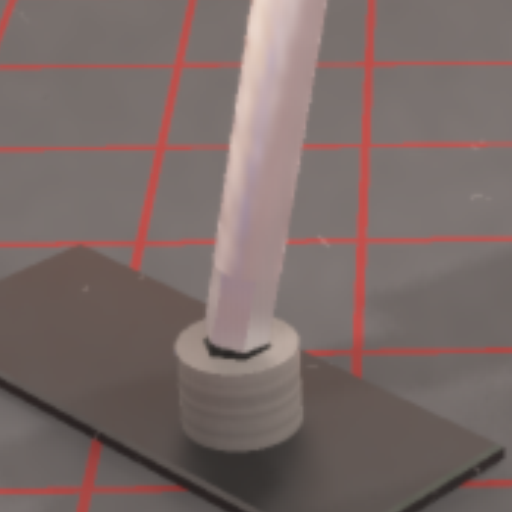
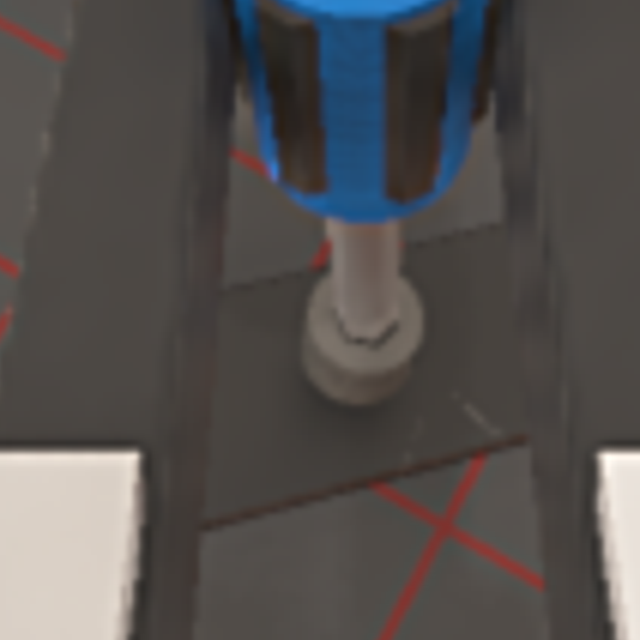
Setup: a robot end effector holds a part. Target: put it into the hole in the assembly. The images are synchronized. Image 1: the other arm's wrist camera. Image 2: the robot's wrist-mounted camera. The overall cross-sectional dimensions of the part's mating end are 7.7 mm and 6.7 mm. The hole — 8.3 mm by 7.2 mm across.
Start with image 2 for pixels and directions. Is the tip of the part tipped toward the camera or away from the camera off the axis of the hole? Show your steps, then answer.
Tip at (366, 313)
50 mm back along its center line: (364, 179)
If it were straight, that would be at (425, 111)
The difference has a component of 77.5 px toward the camera
At about 8.6 px/mm, that's 77.5 / 8.6 = 9.0 mm
Its top leans asin(9.0 / 50) = 10° that way, so its tip points away from the camera
Answer: away
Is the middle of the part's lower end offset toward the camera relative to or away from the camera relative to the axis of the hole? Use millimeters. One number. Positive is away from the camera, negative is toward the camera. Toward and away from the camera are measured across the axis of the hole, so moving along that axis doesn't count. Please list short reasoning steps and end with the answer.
Image 2: tip at (366, 313), hole at (366, 317)
Image 1: tip at (235, 337), hole at (237, 343)
Let g be the gap along the axis, d the offset away from image 2's camera, and s the offset to the right in image 2
s ≈ -0.1 mm
In image 2 it looks 0.5 mm out along the axis: 0.42 g + 0.91 d = 0.5
In image 1 it looks 0.6 mm out along the axis: 0.87 g - 0.06 d + 0.5 s = 0.6
Solving: g = 0.8 mm, d = 0.2 mm
Answer: +0.2
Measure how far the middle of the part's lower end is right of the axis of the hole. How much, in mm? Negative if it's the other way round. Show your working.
Tip at (366, 313), hole at (366, 317)
Gap along the axis ≈ 0.8 mm
Pushed straight in, it lands at (365, 315)
Its miss has a component of 0.6 px left
Scale that way ≈ 8.2 px/mm
Offset = 0.6 / 8.2 = 0.1 mm
Answer: -0.1
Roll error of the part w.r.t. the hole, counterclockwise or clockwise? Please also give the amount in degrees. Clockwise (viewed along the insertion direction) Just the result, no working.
0°
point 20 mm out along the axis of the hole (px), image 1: (226, 186)
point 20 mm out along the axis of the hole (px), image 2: (387, 245)
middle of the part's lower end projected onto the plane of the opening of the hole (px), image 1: (236, 343)
